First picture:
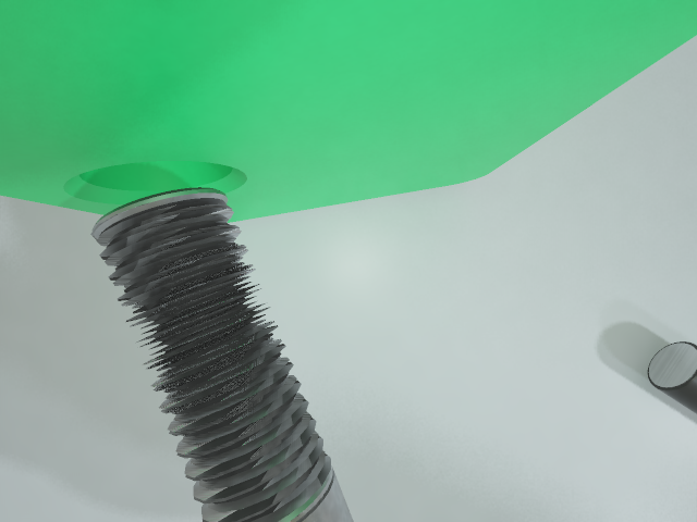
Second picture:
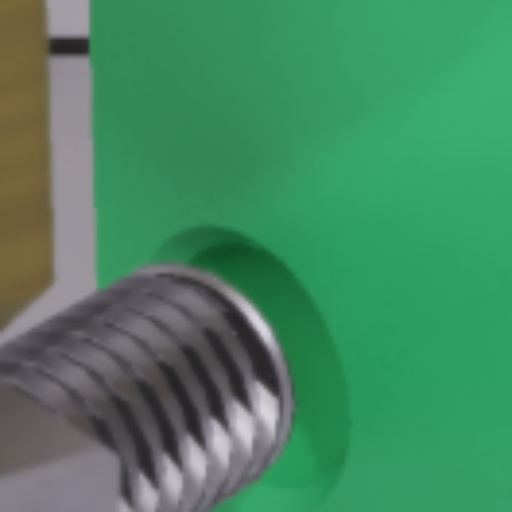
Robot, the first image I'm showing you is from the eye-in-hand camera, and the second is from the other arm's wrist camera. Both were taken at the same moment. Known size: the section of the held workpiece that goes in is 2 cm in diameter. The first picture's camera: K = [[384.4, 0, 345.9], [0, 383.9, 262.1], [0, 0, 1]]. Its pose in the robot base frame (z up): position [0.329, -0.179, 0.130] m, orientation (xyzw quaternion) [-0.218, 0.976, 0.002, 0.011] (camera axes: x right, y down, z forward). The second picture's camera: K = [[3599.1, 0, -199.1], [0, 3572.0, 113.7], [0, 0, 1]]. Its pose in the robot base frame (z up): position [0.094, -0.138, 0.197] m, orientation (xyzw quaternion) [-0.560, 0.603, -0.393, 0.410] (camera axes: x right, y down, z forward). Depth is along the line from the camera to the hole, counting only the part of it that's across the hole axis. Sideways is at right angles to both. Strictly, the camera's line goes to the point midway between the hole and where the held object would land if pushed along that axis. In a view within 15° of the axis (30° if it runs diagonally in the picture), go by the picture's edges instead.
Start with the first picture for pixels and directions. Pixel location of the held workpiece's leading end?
[163, 211]

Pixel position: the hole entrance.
[163, 186]

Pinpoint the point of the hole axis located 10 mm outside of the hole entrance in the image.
[174, 249]

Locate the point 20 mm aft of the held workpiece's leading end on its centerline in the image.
[210, 334]

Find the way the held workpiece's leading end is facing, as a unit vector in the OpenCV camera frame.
[-0.36, -0.93, 0.00]

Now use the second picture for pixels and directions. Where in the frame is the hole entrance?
[239, 373]

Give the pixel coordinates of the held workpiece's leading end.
[201, 371]

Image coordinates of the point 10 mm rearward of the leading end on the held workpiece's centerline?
[127, 415]

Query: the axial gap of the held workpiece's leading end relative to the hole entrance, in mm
4.2

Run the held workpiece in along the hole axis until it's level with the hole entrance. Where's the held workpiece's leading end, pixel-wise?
[239, 356]

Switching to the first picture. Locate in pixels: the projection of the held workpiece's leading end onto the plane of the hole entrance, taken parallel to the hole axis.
[158, 184]

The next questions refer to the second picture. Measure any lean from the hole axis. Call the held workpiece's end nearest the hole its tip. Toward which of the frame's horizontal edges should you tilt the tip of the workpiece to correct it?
Toward the bottom edge

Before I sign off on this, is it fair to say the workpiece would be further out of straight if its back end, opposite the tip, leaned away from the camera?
No

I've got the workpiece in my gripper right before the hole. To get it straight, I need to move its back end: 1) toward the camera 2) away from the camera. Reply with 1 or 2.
2

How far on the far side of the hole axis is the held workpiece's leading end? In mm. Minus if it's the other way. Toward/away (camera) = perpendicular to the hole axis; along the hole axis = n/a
-0.8

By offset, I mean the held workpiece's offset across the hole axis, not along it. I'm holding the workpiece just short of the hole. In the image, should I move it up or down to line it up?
down

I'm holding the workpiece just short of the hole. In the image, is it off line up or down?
up
